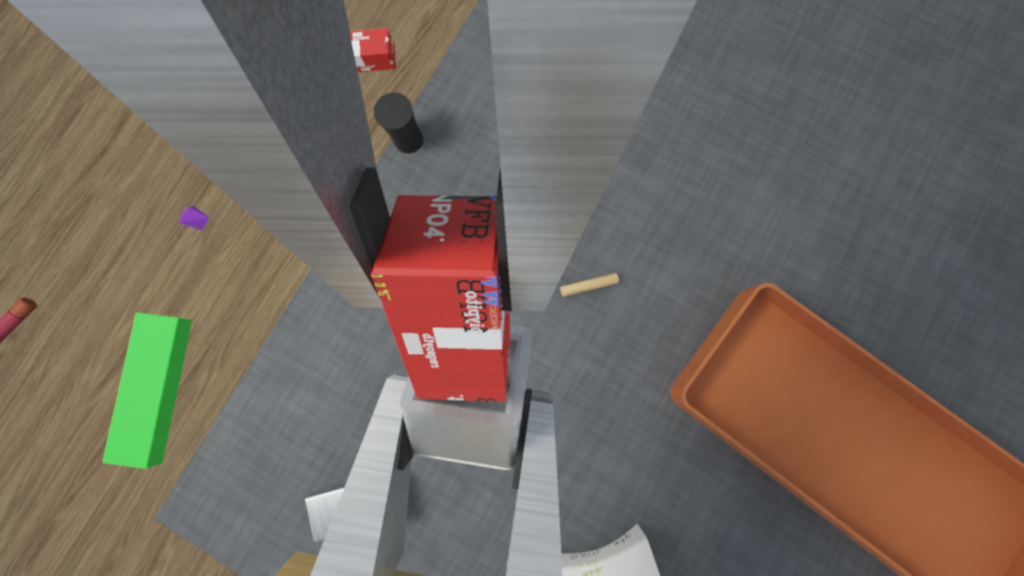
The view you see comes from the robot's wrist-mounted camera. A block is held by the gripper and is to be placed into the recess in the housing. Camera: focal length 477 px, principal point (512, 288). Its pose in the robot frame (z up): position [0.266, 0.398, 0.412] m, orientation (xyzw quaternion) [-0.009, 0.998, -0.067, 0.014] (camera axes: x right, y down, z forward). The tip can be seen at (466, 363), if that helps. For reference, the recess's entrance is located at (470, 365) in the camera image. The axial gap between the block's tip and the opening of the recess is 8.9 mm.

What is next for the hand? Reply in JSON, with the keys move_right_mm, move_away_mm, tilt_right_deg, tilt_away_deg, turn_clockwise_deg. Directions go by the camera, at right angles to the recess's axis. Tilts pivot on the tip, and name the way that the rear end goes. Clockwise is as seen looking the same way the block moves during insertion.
{"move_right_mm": 1.1, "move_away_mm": 4.9, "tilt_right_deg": 4, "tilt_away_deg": 0, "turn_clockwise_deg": 6}
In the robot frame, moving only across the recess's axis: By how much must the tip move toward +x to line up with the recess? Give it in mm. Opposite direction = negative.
-0.5
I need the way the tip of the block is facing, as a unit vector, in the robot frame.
[-0.01, 0.55, -0.84]
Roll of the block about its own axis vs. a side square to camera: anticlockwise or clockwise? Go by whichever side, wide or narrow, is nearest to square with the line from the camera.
clockwise
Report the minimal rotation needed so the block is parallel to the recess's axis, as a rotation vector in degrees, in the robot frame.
[1, -3, -2]
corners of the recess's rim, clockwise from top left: (440, 326), (517, 338), (505, 409), (418, 396)
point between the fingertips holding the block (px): (452, 291)
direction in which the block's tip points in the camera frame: [0.03, 0.65, 0.76]
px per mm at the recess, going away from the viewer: 3.1
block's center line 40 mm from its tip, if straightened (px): (461, 250)
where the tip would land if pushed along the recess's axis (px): (467, 381)
